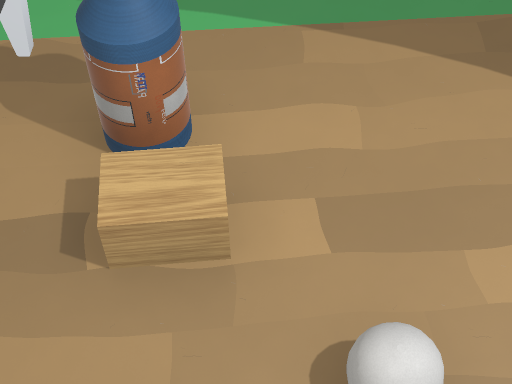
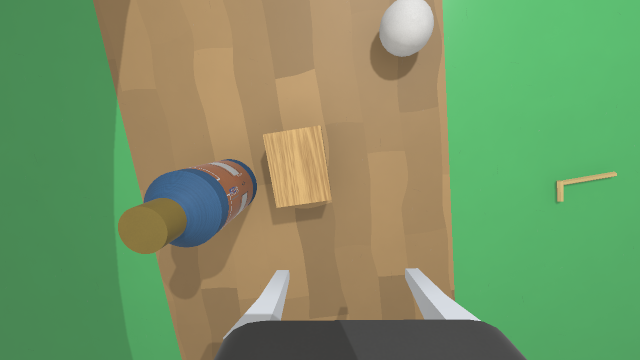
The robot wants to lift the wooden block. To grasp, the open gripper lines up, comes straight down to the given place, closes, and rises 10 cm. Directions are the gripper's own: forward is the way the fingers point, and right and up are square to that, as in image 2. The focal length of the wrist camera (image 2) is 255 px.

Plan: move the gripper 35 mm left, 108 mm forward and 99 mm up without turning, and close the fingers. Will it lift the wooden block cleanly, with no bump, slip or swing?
No.

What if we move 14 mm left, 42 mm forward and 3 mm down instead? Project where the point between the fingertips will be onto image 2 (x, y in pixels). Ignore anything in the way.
(324, 247)

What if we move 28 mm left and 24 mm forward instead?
(303, 255)

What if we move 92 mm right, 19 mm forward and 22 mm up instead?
(490, 223)
